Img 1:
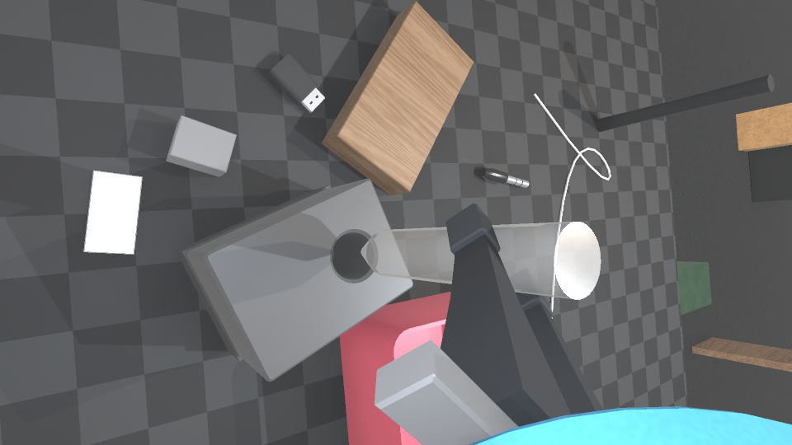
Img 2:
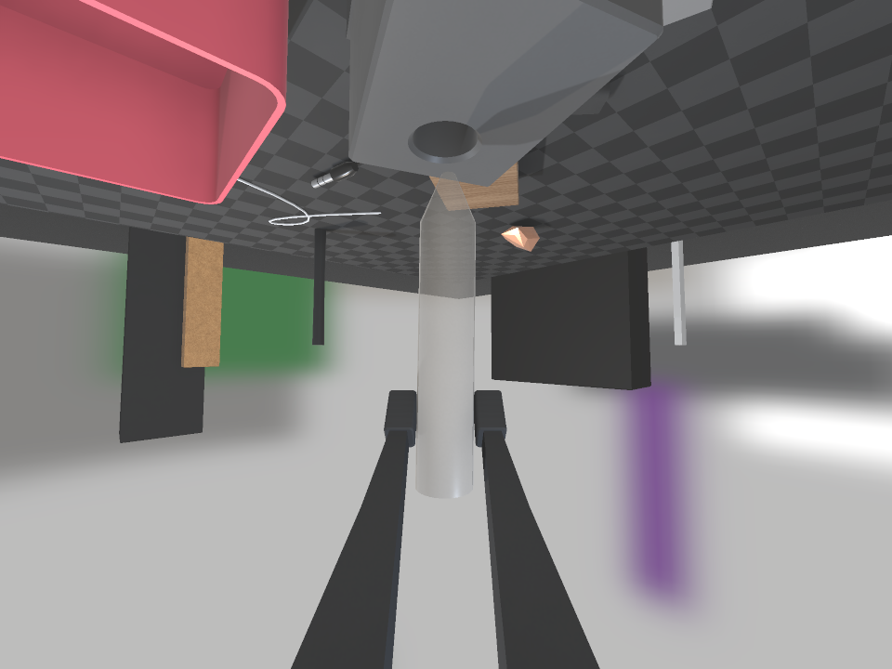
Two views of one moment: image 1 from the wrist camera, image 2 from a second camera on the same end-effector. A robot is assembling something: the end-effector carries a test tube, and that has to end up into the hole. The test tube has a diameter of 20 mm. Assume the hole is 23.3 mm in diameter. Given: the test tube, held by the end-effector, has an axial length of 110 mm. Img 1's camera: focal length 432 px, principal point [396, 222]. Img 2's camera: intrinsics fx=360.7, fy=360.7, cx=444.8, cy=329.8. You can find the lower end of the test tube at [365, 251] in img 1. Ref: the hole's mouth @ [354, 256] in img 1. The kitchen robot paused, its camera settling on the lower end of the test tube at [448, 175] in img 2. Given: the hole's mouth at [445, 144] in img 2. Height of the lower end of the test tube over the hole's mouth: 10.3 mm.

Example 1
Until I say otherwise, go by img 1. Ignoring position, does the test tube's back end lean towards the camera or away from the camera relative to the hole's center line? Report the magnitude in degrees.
1° away

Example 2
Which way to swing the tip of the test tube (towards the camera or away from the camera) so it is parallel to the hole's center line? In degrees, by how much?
1° away

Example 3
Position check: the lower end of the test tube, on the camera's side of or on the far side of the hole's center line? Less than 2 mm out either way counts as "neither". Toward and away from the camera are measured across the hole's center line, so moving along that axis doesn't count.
neither
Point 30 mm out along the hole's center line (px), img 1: [387, 257]
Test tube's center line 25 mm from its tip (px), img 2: [447, 243]
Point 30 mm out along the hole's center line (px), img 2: [445, 226]
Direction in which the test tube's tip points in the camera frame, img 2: [0.01, -1.00, 0.05]
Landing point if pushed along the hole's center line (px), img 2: [448, 147]
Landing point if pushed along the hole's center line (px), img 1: [355, 251]
